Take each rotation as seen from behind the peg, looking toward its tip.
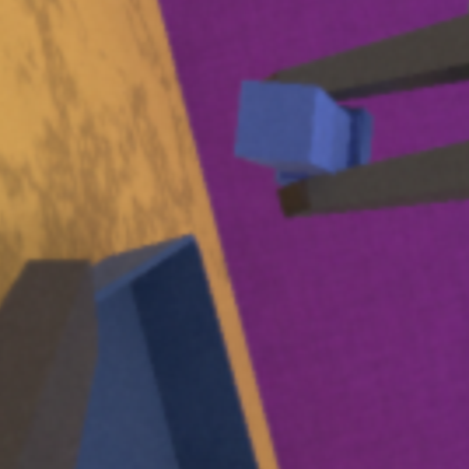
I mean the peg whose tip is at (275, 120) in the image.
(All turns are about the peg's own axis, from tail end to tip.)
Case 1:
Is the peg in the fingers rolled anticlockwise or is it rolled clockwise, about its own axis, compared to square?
anticlockwise

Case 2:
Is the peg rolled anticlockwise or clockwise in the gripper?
anticlockwise
